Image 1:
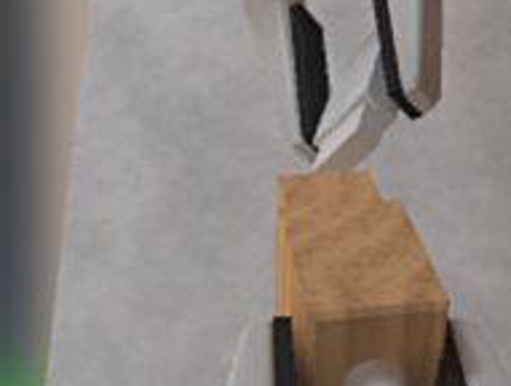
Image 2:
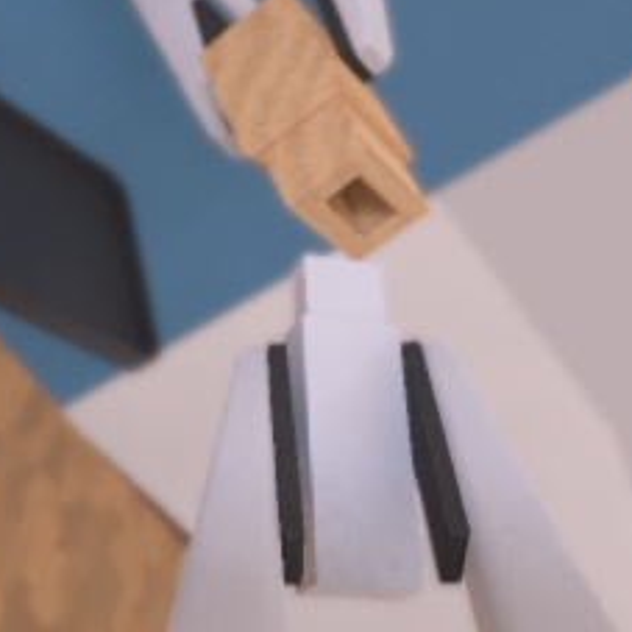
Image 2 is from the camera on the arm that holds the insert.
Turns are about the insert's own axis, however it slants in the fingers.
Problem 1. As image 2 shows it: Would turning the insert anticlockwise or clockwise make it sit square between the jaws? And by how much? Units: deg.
anticlockwise, 18 deg

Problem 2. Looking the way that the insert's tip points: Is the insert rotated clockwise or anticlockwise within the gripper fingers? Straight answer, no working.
clockwise

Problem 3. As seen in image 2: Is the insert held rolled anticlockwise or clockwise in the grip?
clockwise

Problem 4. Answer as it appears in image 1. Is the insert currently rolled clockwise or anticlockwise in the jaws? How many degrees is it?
anticlockwise, 18 deg
